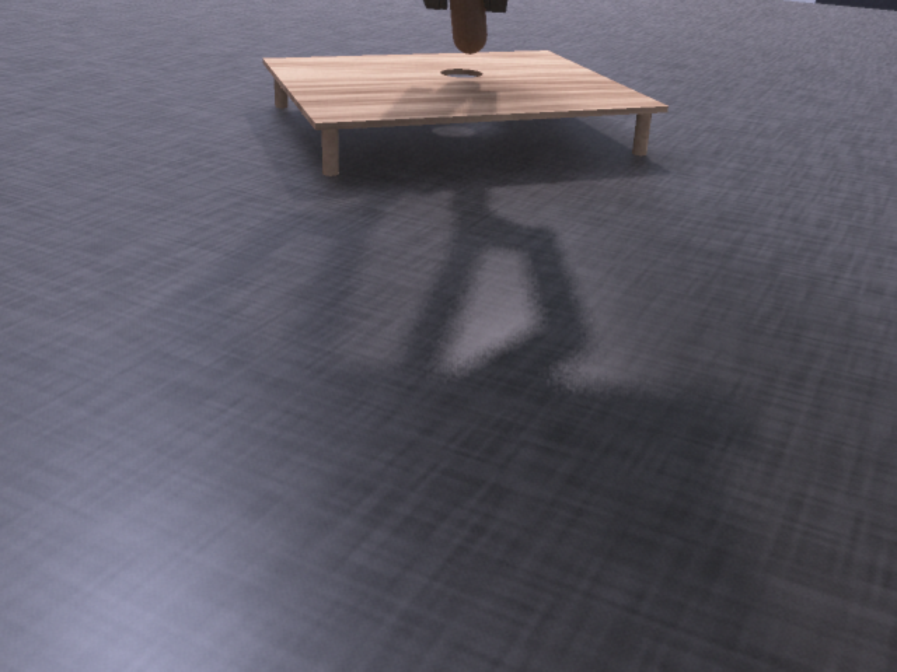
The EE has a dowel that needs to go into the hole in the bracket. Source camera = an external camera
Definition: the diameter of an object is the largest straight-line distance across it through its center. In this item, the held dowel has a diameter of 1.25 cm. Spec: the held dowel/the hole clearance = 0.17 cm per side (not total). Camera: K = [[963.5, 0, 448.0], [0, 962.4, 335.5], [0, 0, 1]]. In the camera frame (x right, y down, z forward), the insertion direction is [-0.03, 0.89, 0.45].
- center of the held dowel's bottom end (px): (471, 53)
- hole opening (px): (461, 73)
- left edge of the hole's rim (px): (440, 72)
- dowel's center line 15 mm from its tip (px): (467, 10)
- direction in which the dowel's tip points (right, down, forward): [0.09, 0.90, 0.43]
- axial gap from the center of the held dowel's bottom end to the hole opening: 8 mm
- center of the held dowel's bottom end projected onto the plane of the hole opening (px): (470, 77)
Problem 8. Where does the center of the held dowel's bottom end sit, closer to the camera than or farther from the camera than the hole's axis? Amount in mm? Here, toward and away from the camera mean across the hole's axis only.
Unclear from this view: somewhere between 12 mm closer and 1 mm closer. A closer look or another angle would help.
